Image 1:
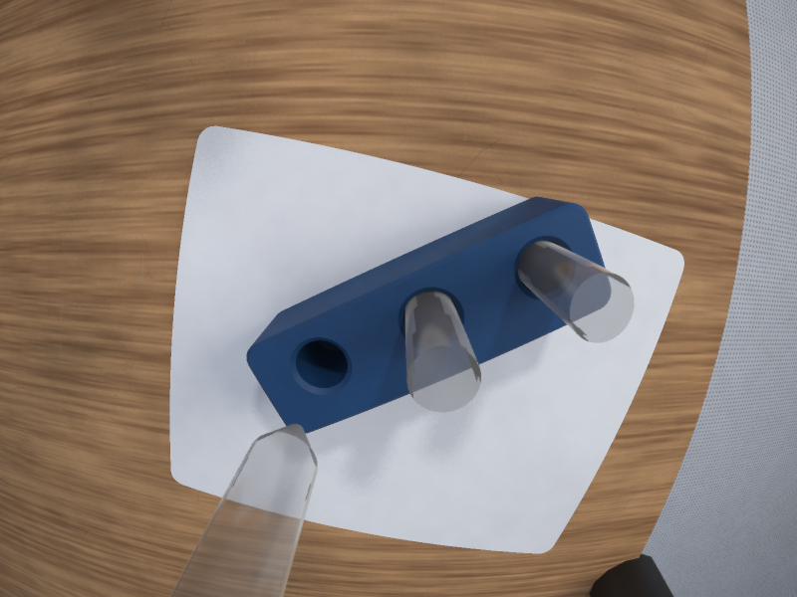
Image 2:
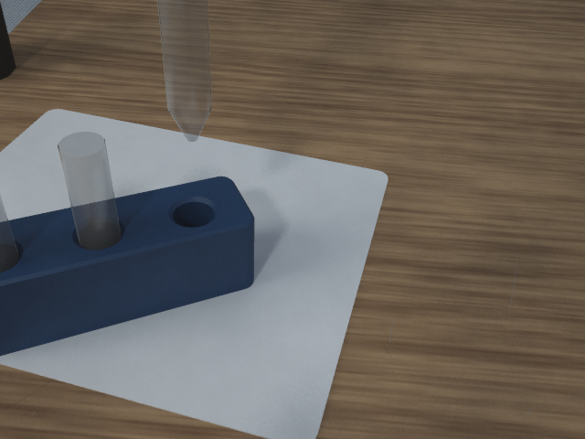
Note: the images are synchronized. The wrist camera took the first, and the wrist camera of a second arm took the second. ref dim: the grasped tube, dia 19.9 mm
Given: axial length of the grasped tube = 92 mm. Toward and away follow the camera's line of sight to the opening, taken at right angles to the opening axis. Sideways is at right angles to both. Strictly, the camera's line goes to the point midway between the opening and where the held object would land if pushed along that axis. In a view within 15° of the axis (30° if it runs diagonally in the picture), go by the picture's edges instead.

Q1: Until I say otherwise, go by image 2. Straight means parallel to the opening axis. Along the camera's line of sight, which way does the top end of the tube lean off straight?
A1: Toward the camera

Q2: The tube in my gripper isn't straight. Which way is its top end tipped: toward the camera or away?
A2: Toward the camera.

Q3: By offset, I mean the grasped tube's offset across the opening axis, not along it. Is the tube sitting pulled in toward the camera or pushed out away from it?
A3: Pushed out away from the camera, 2.6 mm.

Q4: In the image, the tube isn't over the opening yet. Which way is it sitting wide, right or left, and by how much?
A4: Right, 1.8 mm
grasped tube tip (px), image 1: (296, 430)
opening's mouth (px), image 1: (320, 366)
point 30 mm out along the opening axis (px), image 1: (306, 404)
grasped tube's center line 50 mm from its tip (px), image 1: (250, 541)
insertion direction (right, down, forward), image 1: [0.00, -0.27, 0.96]
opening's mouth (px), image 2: (193, 211)
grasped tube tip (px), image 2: (192, 138)
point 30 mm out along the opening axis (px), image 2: (190, 162)
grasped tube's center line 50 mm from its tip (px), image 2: (185, 39)
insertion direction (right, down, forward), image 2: [-0.04, 0.77, 0.64]
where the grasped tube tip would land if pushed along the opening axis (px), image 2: (196, 208)
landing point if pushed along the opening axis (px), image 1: (317, 373)

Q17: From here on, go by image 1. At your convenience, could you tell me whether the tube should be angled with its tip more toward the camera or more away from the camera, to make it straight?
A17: Toward

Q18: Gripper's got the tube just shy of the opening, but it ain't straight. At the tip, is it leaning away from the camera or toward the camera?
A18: Away
